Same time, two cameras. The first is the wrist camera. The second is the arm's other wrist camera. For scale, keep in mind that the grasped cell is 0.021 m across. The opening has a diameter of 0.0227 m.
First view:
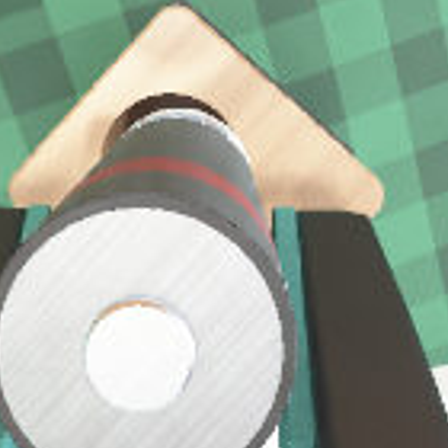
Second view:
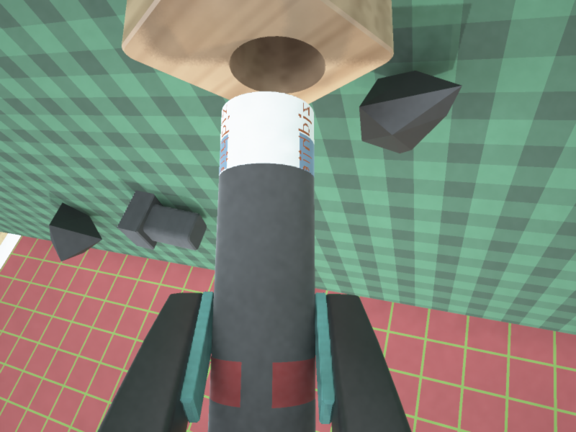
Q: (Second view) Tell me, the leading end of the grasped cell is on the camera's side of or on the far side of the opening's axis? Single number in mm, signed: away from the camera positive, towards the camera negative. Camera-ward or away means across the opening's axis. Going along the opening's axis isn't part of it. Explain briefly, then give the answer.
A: Leading end at (268, 114), opening at (277, 68)
Gap along the axis ≈ 12.0 mm
Pushed straight in, it lands at (269, 67)
Its miss has a component of 0.9 px towards the camera
Scale that way ≈ 2.52 px/mm
Offset = 0.9 / 2.52 = 0.4 mm
Answer: -0.4
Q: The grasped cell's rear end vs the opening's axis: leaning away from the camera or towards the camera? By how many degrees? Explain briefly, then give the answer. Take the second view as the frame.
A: If it were straight, the grasped cell would be seen about 62° from end-on
It's seen about 63° from end-on
Its rear end leans 63 - 62 = 1° away from the camera, so its leading end points towards the camera
Answer: away, 1°
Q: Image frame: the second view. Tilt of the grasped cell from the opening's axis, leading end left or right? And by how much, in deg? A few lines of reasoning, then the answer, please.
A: Leading end at (268, 114)
50 mm back along its center line: (263, 340)
If it were straight, that would be at (261, 340)
The difference has a component of 2.2 px right
At about 4.91 px/mm, that's 2.2 / 4.91 = 0.4 mm
Its rear end leans asin(0.4 / 50) = 0° that way
Answer: 0°
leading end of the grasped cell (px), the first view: (179, 179)
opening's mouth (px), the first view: (170, 163)
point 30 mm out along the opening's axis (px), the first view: (160, 200)
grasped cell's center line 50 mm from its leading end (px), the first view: (158, 269)
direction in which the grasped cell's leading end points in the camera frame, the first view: [0.01, -0.02, 1.00]
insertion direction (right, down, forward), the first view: [0.00, -0.04, 1.00]
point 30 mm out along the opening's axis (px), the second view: (274, 190)
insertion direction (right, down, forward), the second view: [0.02, -0.98, 0.21]
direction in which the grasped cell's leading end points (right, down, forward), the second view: [0.01, -0.98, 0.20]
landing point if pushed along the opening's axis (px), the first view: (181, 166)
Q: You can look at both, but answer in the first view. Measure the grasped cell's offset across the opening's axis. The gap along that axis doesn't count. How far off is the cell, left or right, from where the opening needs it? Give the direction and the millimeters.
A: 1.9 mm right
